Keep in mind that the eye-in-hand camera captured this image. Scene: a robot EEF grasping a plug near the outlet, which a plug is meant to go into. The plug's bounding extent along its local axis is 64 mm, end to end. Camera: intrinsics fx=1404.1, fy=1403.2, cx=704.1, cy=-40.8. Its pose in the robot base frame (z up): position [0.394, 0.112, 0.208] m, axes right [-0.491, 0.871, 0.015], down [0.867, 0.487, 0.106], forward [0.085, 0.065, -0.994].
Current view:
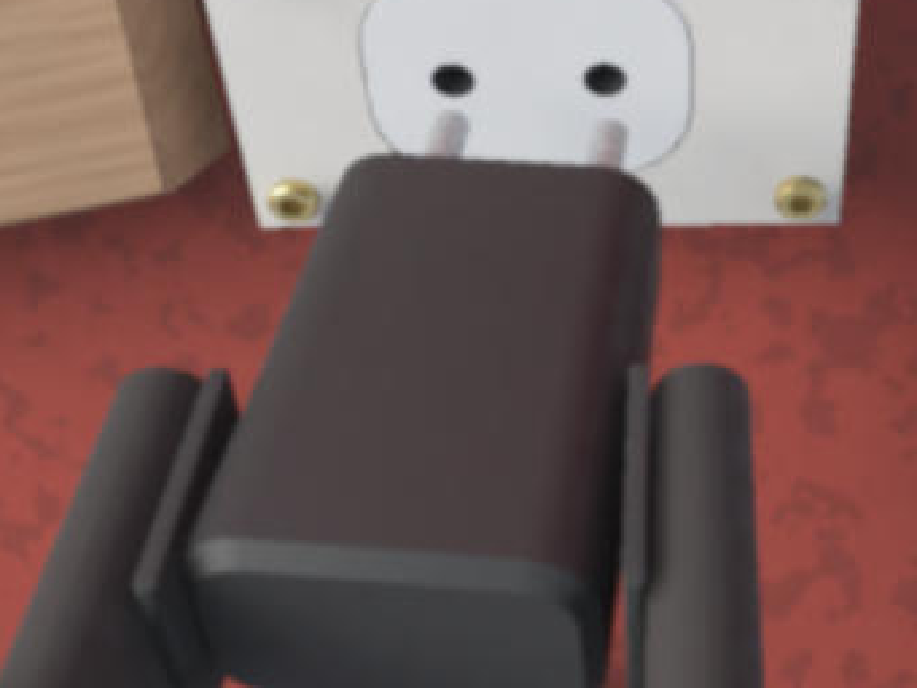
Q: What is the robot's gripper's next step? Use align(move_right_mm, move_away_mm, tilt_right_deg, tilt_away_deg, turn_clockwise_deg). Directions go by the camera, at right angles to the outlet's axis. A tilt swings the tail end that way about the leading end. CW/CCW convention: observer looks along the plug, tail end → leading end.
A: align(-1.1, 1.4, 5, -1, 0)
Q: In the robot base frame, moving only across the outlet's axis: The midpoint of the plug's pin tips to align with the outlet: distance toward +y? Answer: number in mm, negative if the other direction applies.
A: -1
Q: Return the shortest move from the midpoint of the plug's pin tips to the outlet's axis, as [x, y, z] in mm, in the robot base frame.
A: [1.5, -0.6, -0.6]
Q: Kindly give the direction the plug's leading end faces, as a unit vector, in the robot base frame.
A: [-0.46, -0.16, -0.87]
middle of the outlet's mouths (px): (529, 80)
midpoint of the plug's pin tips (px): (531, 125)
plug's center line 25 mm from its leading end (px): (489, 284)
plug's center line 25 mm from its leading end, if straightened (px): (511, 284)
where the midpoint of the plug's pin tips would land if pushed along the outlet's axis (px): (538, 72)
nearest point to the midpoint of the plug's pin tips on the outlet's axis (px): (521, 132)
